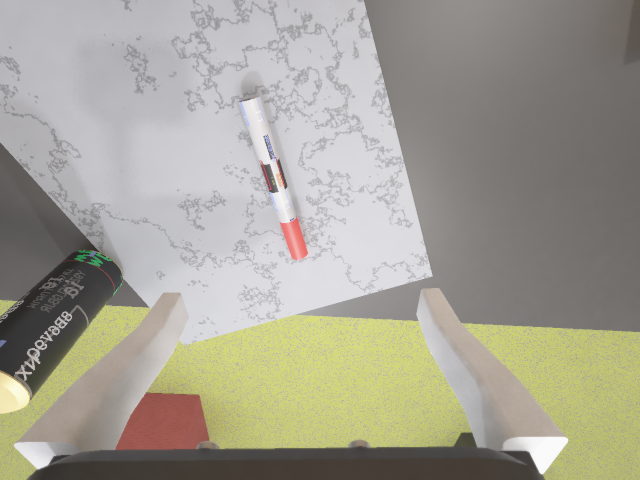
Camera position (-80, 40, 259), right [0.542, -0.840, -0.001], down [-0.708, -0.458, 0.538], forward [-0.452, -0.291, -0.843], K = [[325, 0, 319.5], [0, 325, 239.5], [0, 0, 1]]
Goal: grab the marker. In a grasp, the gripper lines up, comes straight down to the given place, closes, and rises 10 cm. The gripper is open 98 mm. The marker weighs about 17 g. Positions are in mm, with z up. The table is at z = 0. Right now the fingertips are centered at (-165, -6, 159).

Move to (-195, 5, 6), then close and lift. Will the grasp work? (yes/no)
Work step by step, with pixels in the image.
Open fingertips: (222, 195) and (338, 193)
Their height above the table: 6 mm
Way in: clear.
The fingers overlap it by 10 mm from their tips.
Width at the pads: 18 mm
Once gripped, the pads press on it head-on.
Weight: about 17 g
Center of mass: (278, 187), 7 mm horizontally from the middle of where it's gripped
The pads can hold that.
Answer: yes
